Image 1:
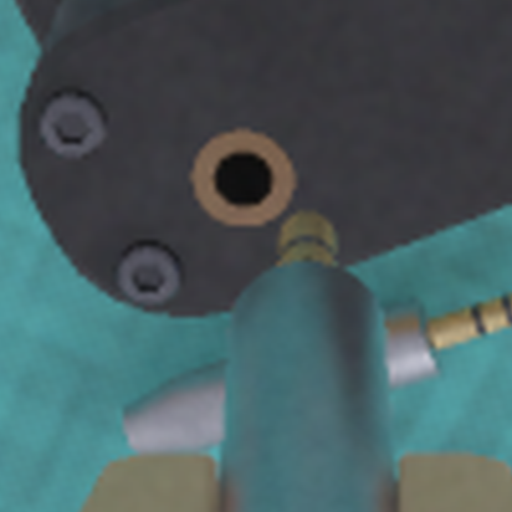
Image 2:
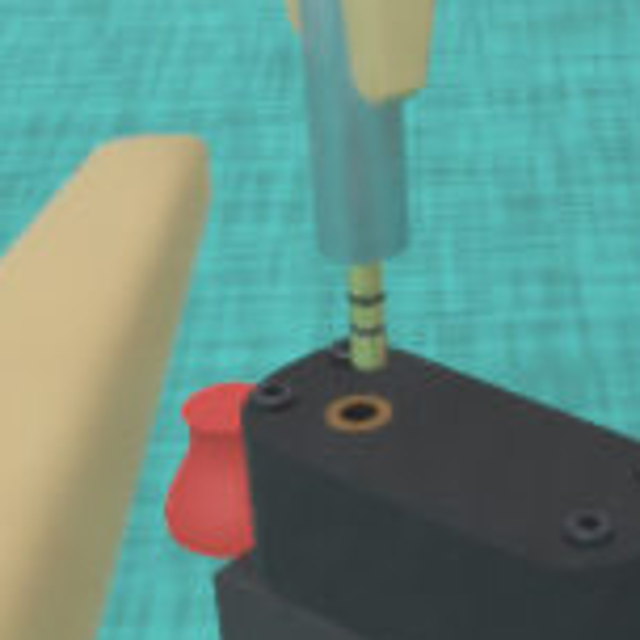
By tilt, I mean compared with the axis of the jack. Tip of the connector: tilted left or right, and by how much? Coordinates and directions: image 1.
Left by 2°

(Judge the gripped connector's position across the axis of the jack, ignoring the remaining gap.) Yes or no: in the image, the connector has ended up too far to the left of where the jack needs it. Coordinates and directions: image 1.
No

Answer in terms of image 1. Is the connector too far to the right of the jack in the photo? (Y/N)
Y
